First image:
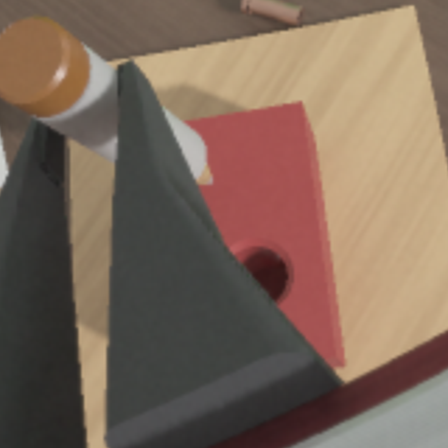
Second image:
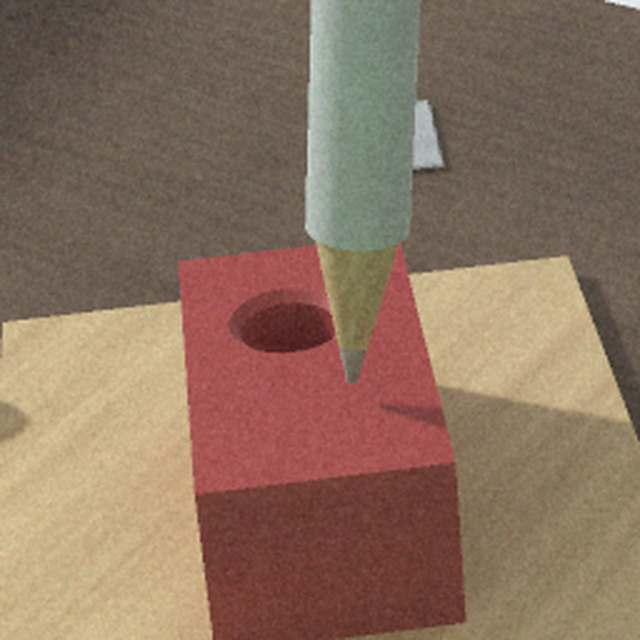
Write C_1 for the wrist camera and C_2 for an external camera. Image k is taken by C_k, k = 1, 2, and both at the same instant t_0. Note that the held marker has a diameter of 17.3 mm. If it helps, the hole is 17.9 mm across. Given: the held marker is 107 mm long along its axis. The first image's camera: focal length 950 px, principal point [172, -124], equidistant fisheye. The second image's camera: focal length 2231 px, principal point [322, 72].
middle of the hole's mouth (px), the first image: [254, 276]
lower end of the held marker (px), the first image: [210, 181]
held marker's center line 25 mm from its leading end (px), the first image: [179, 161]
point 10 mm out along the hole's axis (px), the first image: [247, 269]
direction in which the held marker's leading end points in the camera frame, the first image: [0.35, 0.49, 0.80]
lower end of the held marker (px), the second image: [352, 381]
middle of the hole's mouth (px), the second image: [288, 319]
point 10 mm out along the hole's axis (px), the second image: [283, 272]
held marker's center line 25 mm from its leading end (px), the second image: [356, 249]
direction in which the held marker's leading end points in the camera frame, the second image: [-0.03, 0.93, 0.38]
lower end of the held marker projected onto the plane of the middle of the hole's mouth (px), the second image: [353, 400]
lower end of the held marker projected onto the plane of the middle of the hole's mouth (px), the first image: [213, 185]
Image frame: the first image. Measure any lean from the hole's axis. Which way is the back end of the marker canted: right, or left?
It's canted left.
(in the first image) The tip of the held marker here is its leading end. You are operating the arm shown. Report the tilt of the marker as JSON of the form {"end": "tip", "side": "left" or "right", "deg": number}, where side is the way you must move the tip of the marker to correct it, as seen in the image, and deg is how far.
{"end": "tip", "side": "left", "deg": 6}
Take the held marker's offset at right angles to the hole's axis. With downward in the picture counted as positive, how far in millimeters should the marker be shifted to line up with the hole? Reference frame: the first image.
+27.3 mm
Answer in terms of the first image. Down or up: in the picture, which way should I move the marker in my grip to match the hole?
down
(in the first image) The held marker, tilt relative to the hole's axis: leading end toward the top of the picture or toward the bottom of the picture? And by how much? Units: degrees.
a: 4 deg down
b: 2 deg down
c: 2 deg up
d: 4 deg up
d
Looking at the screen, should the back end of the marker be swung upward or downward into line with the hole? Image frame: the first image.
upward
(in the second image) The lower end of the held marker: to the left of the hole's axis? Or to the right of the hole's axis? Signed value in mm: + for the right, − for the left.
10.1
